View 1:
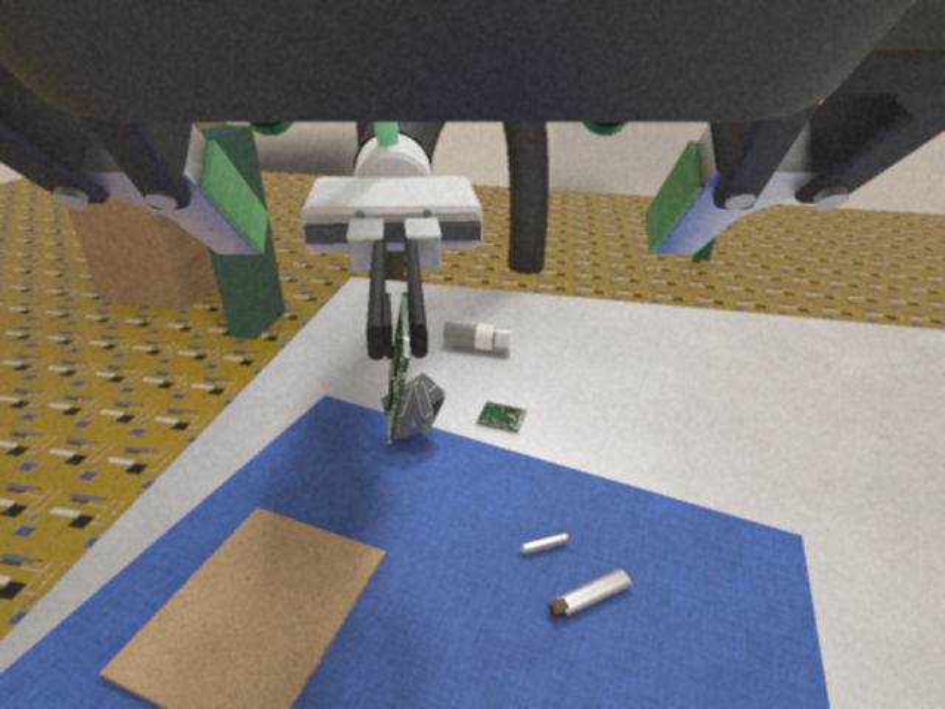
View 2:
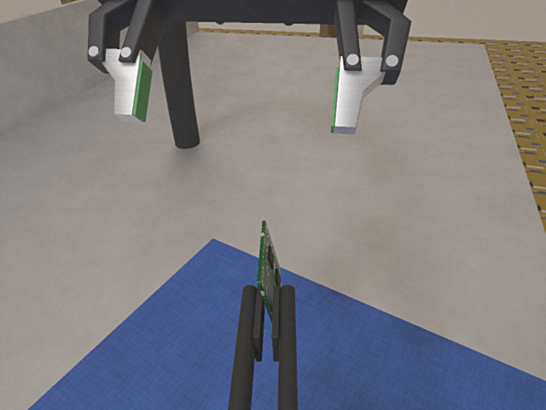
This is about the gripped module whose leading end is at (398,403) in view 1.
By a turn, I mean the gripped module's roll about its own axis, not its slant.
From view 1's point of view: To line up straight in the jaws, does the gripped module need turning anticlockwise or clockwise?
anticlockwise

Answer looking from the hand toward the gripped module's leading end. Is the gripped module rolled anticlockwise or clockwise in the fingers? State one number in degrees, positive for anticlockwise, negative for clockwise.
11

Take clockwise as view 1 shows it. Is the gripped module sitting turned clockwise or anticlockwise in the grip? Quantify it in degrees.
clockwise, 11°

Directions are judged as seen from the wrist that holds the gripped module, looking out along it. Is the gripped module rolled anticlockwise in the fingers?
yes
